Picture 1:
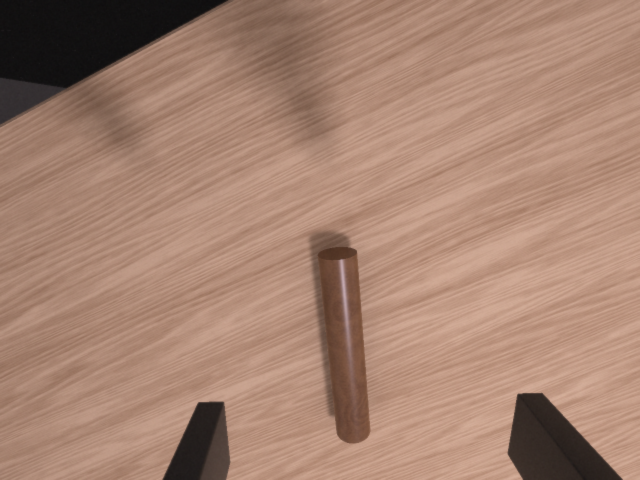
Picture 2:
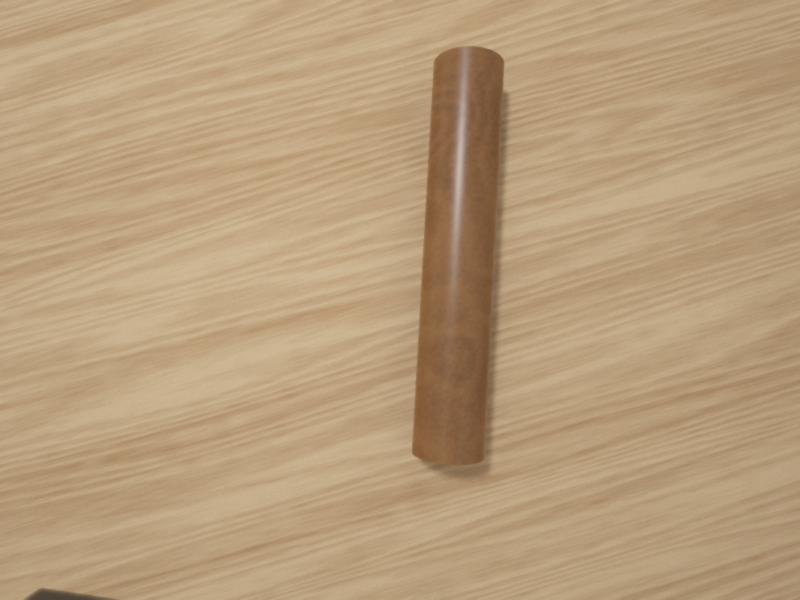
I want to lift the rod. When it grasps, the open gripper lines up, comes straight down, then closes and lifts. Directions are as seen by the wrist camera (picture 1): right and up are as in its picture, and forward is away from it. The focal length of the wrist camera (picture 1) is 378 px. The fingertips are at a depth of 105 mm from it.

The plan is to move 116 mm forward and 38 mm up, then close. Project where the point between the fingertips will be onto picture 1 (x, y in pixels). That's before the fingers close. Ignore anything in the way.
[344, 264]

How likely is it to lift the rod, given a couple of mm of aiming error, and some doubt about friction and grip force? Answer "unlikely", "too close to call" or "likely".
unlikely

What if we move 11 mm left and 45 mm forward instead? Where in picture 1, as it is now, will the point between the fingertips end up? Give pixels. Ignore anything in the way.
[327, 371]

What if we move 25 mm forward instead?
[360, 392]

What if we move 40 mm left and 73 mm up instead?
[226, 164]

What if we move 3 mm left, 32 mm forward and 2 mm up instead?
[351, 378]

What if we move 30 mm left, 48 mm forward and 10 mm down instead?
[280, 394]
